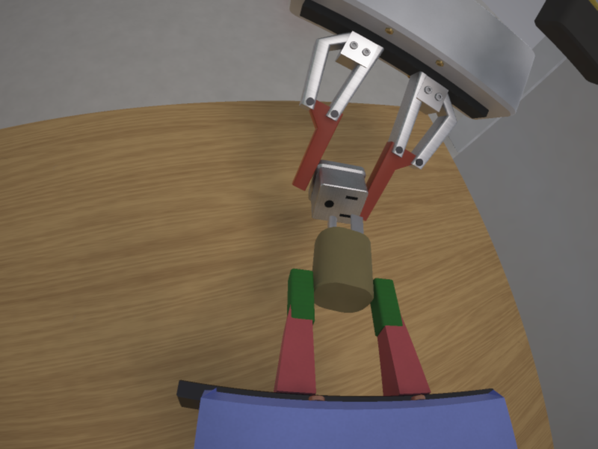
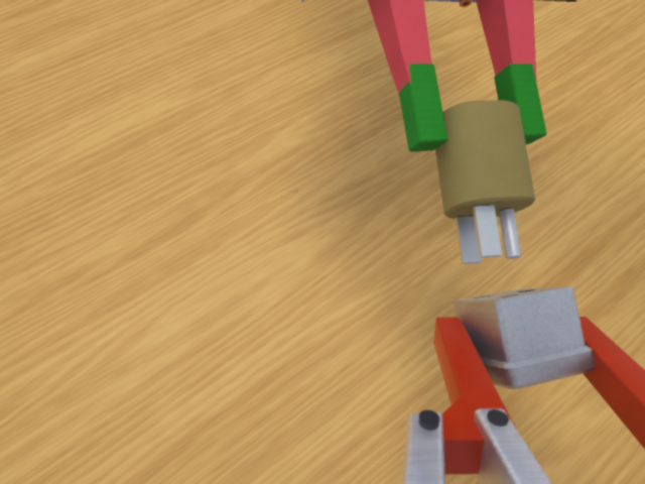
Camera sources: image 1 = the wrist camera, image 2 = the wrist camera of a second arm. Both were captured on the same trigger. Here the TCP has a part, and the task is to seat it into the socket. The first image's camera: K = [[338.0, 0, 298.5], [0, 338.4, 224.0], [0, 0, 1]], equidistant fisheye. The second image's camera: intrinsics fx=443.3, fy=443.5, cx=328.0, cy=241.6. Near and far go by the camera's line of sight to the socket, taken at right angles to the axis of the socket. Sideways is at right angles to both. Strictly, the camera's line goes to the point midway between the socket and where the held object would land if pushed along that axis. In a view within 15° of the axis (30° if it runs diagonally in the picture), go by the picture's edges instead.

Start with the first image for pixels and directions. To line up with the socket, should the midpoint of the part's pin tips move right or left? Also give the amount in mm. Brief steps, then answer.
Tip at [342, 221], socket at [339, 205]
Gap along the axis ≈ 11.0 mm
Pushed straight in, it lands at [340, 208]
Its miss has a component of 0.8 px right
Scale that way ≈ 1.82 px/mm
Offset = 0.8 / 1.82 = 0.4 mm
Answer: Left, 0.4 mm

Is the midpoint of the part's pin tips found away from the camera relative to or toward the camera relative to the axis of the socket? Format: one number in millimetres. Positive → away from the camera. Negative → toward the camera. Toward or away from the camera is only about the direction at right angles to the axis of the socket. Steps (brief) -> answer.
The first image: tip at [342, 221], socket at [339, 205]
The second image: tip at [496, 259], socket at [509, 293]
Let g be the gap along the axis, d the offset away from the first image's camera, and s the offset to the right in the first image
s ≈ 0.4 mm
In the first image it looks 8.5 mm out along the axis: 0.62 g + 0.78 d = 8.5
In the second image it looks 11.0 mm out along the axis: 1.0 g + 0.04 d - 0.06 s = 11.0
Solving: g = 10.9 mm, d = 2.2 mm
Answer: 2.2

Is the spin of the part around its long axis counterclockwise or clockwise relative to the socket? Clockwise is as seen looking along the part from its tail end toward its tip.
Clockwise

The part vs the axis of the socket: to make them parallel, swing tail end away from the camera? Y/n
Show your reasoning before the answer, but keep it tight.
If it were straight, the part would be seen about 41° from end-on
It's seen about 43° from end-on
Its tail end leans 43 - 41 = 2° away from the camera, so its tip points toward the camera
Answer: No

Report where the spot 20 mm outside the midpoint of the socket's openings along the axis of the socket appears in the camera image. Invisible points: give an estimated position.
[343, 230]

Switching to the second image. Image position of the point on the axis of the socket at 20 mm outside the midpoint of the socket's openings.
[497, 229]

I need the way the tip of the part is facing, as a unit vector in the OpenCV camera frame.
[0.08, 0.98, -0.19]

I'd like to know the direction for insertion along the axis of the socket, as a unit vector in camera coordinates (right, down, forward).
[0.15, 0.98, -0.10]

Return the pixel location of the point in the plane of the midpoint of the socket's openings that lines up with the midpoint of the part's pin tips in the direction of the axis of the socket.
[503, 294]
